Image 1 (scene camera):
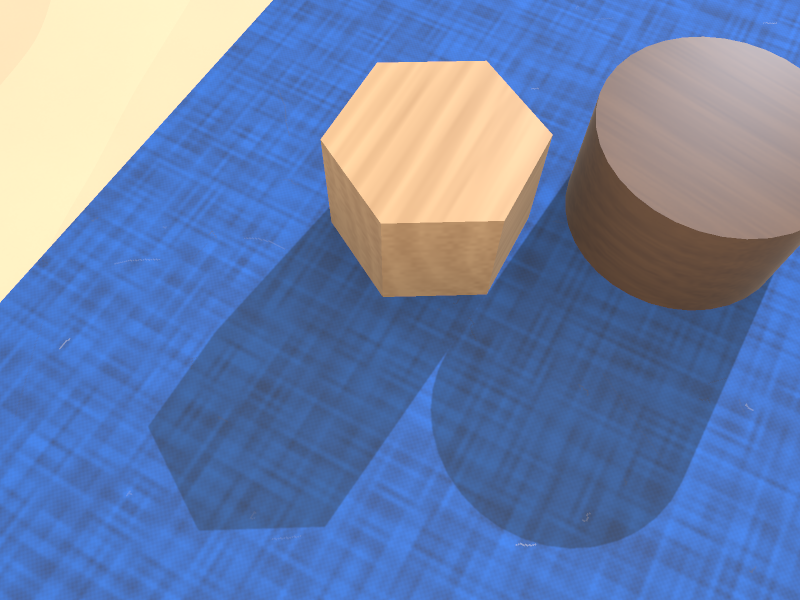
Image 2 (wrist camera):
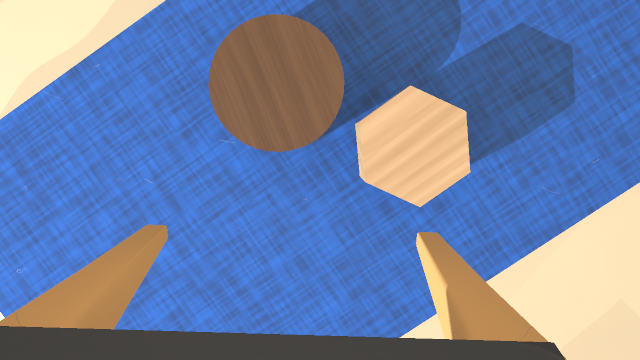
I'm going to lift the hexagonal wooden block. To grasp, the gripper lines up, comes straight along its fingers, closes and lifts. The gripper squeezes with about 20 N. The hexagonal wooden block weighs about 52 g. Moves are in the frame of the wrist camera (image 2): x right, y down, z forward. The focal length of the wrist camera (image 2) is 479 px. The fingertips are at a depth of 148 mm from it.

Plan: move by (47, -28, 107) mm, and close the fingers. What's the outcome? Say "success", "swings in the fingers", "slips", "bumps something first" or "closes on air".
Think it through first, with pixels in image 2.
Open fingertips: (320, 158) and (465, 161)
Their height above the table: 16 mm
Way in: clear.
The fingers overlap it by 24 mm from their tips.
Width at the pads: 51 mm
Once gripped, the pads press on it head-on.
Weight: about 52 g
Center of mass: (408, 146)
The pads can hold that.
Answer: success
